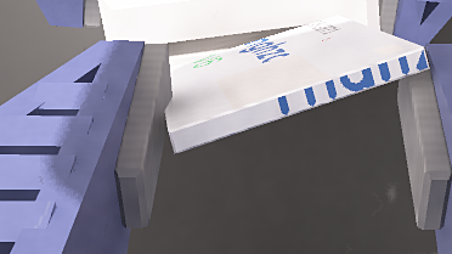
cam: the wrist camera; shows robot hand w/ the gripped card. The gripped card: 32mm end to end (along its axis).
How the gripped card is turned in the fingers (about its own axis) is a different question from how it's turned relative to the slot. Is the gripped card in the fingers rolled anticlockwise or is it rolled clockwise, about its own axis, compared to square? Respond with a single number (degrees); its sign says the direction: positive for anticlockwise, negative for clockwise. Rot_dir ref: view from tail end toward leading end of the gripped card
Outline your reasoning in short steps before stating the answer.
Across its leading end, its midline runs from (160, 79) to (339, 22)
Square in the fingers, that would run from (156, 51) to (343, 48)
So it's rolled about 16° anticlockwise
So: 16
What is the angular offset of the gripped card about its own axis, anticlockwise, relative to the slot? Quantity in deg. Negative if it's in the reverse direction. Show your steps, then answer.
Across its leading end, its midline runs from (160, 79) to (339, 22)
Matched to the slot, that would run from (157, 67) to (341, 33)
So it's rolled about 7° anticlockwise
So: 7
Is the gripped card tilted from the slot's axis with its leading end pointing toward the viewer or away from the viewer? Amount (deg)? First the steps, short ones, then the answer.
Leading end at (251, 50)
30 mm back along its center line: (299, 94)
If it were straight, that would be at (265, 213)
The difference has a component of 98.8 px toward the viewer
At about 9.01 px/mm, that's 98.8 / 9.01 = 11.0 mm
Its tail end leans asin(11.0 / 30) = 22° that way, so its leading end points away from the viewer
So: Away, 22°
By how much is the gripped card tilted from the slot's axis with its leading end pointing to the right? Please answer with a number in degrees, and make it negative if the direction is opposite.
-8
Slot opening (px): (250, 40)
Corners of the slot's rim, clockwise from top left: (155, 44), (342, 20), (343, 36), (158, 61)
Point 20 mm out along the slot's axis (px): (258, 132)
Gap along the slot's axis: 2.6 mm
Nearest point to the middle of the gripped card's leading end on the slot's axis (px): (251, 50)
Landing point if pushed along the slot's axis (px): (251, 40)
